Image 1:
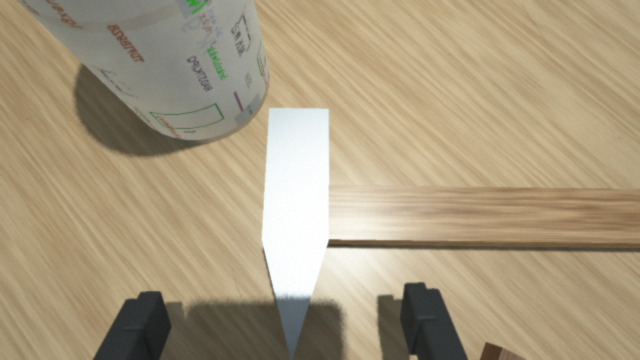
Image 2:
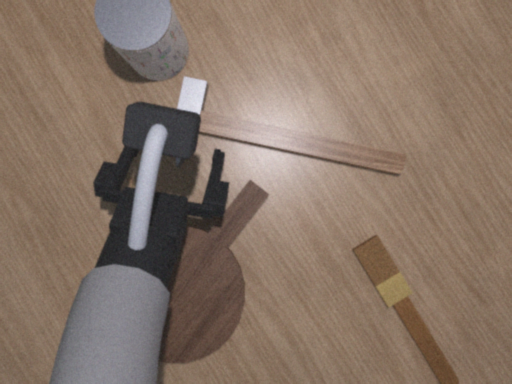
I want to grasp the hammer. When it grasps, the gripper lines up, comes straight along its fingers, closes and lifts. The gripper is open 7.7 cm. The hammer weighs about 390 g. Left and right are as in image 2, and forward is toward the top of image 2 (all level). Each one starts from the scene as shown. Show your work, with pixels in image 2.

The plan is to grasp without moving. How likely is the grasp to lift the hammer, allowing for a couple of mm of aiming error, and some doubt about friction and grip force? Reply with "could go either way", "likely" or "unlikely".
Open fingertips: (140, 142) and (214, 154)
Their height above the table: 3.3 cm
Way in: clear.
Between the pads: nothing. They close 0.5 cm short of it.
Answer: unlikely

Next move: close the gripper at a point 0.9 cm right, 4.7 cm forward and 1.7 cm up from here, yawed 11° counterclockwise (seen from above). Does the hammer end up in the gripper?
Open fingertips: (145, 100) and (222, 98)
Their height above the table: 5.0 cm
Way in: clear.
Between the pads: nothing. They close 3.0 cm to the side of it.
Answer: No
